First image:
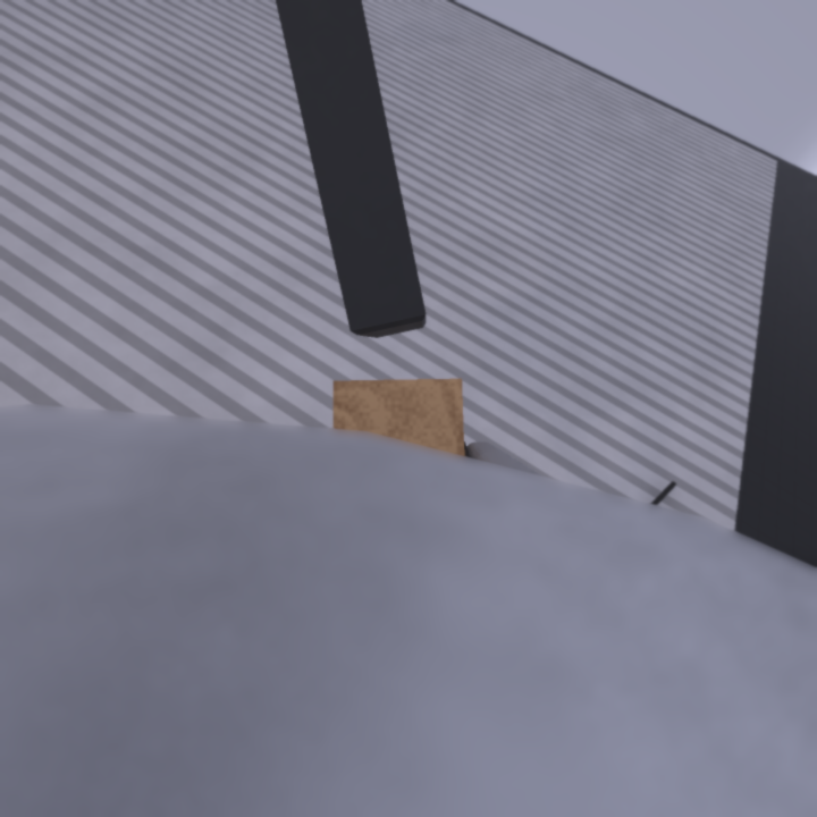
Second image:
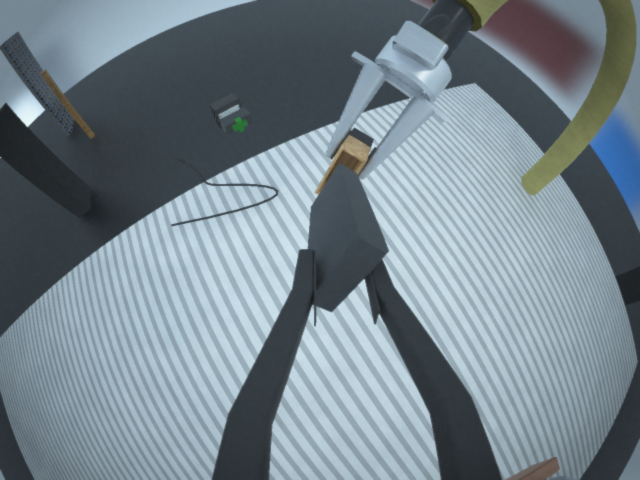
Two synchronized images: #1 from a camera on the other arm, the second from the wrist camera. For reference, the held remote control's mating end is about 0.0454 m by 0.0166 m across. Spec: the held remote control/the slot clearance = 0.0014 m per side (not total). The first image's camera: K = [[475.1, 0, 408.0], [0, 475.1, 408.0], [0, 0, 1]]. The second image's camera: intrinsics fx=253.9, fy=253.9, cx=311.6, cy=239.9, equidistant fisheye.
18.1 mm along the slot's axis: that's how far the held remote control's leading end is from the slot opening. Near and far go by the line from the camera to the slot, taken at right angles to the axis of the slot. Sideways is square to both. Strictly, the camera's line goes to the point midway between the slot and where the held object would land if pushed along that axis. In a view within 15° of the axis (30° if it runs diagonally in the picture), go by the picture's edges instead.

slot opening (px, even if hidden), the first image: (398,398)
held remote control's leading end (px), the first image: (395,331)
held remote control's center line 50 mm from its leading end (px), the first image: (352,130)
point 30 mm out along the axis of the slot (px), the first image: (396,282)
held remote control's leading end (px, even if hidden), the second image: (333,189)
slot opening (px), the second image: (338,177)
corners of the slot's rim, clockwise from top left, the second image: (342,150), (362,162), (335,202), (318,191)
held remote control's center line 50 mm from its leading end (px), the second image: (336,217)
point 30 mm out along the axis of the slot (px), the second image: (330,193)
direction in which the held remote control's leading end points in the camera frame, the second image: [0.03, -0.54, 0.84]
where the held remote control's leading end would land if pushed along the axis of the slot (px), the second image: (337,180)
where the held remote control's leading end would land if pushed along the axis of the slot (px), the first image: (396,400)

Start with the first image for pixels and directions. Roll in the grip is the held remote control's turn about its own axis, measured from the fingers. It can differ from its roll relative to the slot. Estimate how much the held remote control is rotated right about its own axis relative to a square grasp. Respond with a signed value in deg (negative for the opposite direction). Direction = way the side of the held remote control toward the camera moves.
-30

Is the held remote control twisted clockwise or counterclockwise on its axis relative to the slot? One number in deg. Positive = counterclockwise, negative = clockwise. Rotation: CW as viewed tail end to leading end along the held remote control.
-4

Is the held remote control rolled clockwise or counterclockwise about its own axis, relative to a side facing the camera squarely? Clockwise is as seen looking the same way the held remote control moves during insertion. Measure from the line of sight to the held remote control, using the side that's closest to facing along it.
clockwise

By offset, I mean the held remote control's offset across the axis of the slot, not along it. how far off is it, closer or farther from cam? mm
farther, 3 mm

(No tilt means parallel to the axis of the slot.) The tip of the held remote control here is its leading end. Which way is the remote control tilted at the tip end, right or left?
Right

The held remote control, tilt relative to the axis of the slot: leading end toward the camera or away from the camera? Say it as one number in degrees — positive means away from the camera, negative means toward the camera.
14

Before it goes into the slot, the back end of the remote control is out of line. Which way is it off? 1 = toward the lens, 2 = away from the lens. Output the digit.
1

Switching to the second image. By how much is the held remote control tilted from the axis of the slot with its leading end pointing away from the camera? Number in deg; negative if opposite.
13

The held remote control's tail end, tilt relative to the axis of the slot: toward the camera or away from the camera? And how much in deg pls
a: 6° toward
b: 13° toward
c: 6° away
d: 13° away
b
